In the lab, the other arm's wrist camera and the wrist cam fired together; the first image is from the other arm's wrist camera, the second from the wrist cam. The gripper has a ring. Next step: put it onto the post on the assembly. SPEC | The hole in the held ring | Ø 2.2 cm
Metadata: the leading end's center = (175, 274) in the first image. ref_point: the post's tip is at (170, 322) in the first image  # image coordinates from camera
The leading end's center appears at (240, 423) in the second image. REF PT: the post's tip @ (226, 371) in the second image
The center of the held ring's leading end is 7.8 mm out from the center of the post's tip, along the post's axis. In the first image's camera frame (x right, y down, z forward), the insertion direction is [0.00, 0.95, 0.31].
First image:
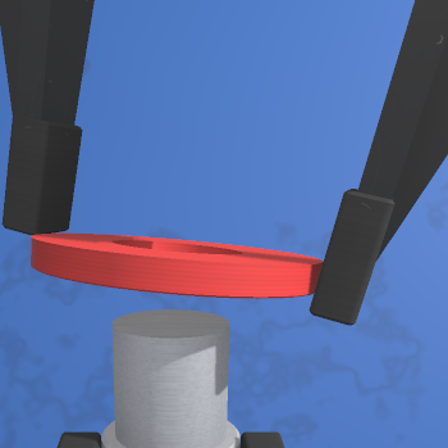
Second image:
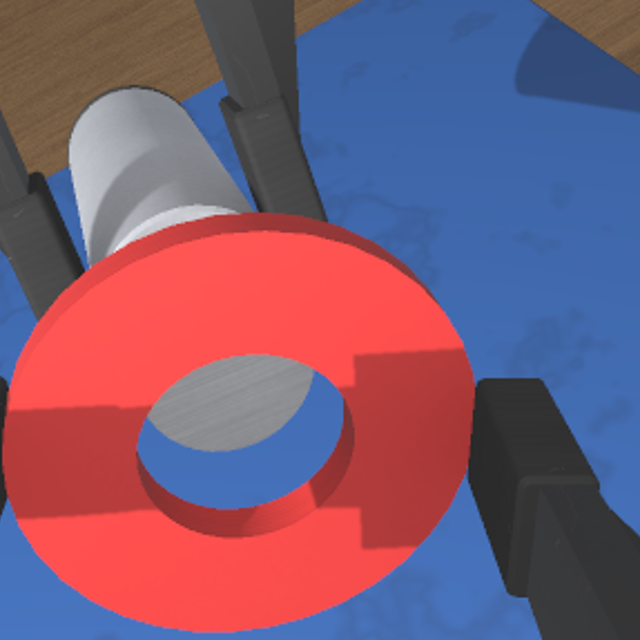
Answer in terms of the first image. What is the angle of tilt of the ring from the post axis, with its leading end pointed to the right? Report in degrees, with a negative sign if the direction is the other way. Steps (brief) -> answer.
Leading end at (175, 274)
10 mm back along its center line: (180, 213)
If it were straight, that would be at (175, 213)
The difference has a component of 5.1 px to the right
At about 6.09 px/mm, that's 5.1 / 6.09 = 0.8 mm
Its back end leans asin(0.8 / 10) = 5° that way, so its leading end points to the left
Answer: -5

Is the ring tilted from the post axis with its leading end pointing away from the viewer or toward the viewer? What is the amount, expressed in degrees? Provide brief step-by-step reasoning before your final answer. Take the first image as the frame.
If it were straight, the ring would be seen about 81° from end-on
It's seen about 84° from end-on
Its back end leans 84 - 81 = 3° away from the viewer, so its leading end points toward the viewer
Answer: Toward, 3 degrees

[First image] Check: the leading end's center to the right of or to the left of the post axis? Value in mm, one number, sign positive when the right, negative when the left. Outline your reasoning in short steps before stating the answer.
Leading end at (175, 274), post at (170, 322)
Gap along the axis ≈ 7.8 mm
Pushed straight on, it lands at (175, 319)
Its miss has a component of 4.1 px to the right
Scale that way ≈ 5.83 px/mm
Offset = 4.1 / 5.83 = 0.7 mm
Answer: 0.7

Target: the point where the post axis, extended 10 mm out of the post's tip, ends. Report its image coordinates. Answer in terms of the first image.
(170, 263)

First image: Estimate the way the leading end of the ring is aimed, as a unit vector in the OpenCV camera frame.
[-0.08, 0.96, 0.25]

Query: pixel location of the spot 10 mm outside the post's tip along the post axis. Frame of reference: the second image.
(245, 416)

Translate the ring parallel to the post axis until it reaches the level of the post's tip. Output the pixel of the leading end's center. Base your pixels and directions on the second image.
(226, 388)

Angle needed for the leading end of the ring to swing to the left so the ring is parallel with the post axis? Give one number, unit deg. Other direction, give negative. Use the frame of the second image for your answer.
5
